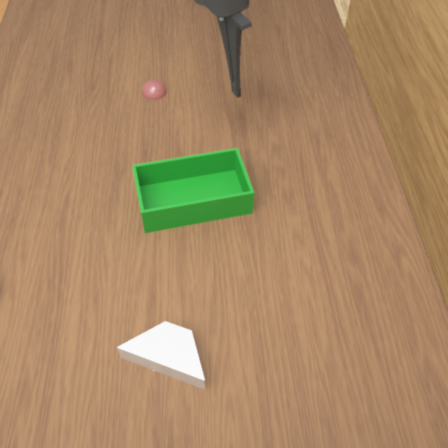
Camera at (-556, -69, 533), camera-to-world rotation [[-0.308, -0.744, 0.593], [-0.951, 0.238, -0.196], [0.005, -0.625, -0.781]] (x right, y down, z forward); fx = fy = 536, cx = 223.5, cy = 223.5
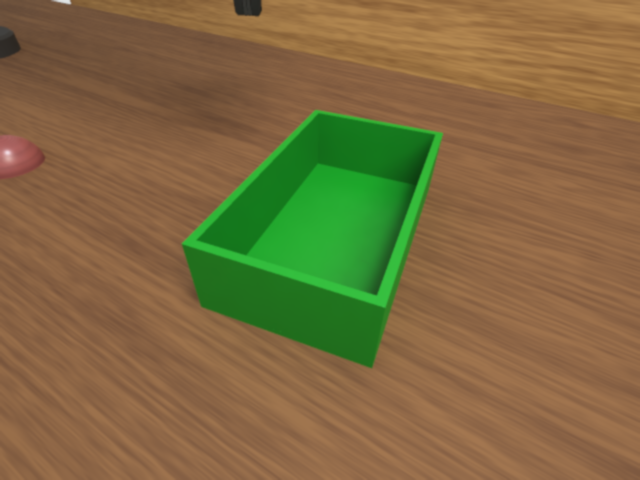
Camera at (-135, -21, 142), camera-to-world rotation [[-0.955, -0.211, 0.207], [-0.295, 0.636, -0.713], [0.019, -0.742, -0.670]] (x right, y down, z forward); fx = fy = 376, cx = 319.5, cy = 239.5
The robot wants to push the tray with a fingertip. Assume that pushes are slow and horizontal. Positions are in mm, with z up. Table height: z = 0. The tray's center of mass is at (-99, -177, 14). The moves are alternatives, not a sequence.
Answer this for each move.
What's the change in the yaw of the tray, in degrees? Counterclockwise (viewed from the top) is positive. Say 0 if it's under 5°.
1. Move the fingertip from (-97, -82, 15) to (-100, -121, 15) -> 0
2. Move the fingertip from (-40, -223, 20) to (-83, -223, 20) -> -17
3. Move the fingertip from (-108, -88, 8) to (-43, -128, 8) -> -18
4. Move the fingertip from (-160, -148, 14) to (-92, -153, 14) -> -30
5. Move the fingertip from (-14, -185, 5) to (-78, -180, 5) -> 0
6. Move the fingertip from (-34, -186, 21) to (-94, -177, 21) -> 0
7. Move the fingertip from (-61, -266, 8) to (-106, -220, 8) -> -13
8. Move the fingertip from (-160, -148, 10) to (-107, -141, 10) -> -24
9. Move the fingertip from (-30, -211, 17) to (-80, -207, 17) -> -15
